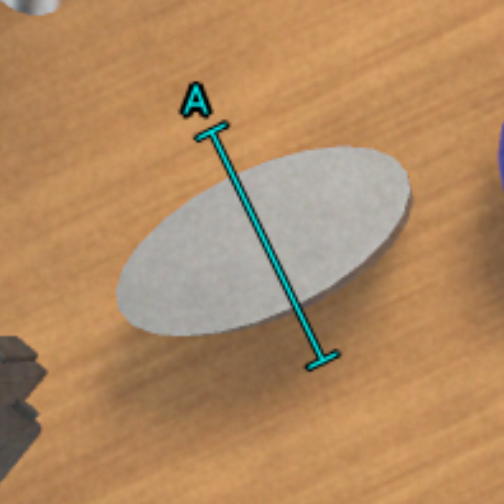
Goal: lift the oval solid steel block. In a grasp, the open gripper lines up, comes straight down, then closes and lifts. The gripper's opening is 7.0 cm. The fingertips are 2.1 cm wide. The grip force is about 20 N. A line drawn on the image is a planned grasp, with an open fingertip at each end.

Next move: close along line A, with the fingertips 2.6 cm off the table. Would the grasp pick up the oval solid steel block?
Yes.
